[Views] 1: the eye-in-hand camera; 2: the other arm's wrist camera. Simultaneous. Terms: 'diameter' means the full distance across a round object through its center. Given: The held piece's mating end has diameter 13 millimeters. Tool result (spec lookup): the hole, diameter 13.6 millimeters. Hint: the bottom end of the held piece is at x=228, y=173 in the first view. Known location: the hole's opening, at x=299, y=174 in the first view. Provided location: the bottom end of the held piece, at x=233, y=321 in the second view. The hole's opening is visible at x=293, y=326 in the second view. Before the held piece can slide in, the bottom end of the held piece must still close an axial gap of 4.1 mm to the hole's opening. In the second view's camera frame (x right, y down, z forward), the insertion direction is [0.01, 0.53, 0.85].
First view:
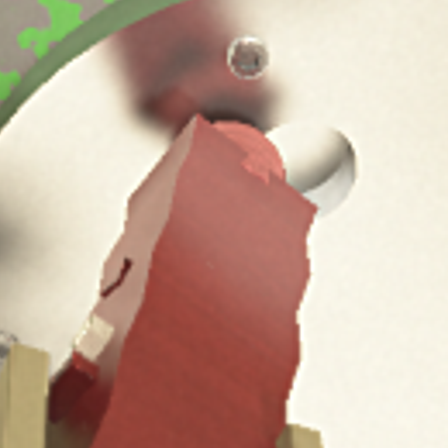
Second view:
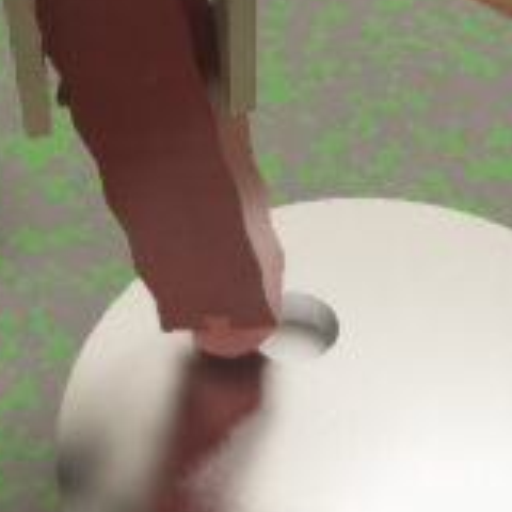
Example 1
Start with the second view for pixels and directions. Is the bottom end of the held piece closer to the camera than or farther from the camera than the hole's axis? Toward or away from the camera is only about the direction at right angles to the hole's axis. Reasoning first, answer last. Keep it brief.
The second view: leading end at x=233, y=321, hole at x=293, y=326
The first view: leading end at x=228, y=173, hole at x=299, y=174
Let g be the gap along the axis, d the offset away from the second view's camera, and s the offset to the right in the second view
s ≈ -8.8 mm
In the second view it looks 0.4 mm out along the axis: 0.62 g + 0.79 d + 0.03 s = 0.4
In the first view it looks -2.3 mm out along the axis: 0.5 g - 0.57 d + 0.65 s = -2.3
Solving: g = 4.1 mm, d = -2.4 mm
Answer: closer
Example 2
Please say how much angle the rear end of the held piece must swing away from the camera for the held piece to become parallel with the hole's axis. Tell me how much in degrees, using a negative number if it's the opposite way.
3
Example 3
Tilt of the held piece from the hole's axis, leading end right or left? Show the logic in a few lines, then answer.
Leading end at x=233, y=321
50 mm back along its center line: x=149, y=78
If it were straight, that would be at x=229, y=56
The difference has a component of 78.5 px left
At about 8.64 px/mm, that's 78.5 / 8.64 = 9.1 mm
Its rear end leans asin(9.1 / 50) = 10° that way, so its leading end points right
Answer: right
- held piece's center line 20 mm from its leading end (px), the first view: x=207, y=262
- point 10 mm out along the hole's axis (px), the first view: x=309, y=219
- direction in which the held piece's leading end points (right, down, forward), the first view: [0.19, -0.65, 0.74]
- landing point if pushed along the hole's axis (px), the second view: x=234, y=338
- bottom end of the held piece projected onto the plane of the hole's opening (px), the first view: x=226, y=156
